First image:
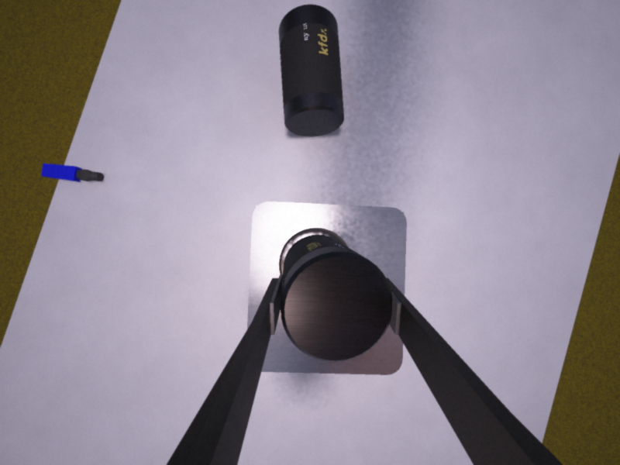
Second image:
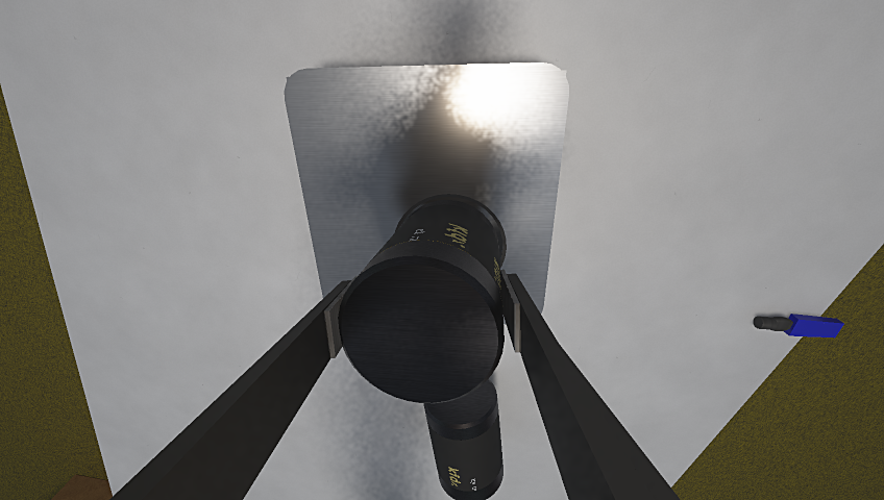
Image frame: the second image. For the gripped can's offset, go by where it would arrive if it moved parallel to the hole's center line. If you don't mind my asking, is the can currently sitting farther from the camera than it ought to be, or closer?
closer
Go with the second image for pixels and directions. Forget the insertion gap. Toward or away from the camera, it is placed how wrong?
Too much toward the camera
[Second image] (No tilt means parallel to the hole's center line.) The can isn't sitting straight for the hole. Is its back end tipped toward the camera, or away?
Toward
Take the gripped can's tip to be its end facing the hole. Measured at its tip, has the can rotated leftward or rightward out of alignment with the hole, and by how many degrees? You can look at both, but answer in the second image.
Rightward, 5°
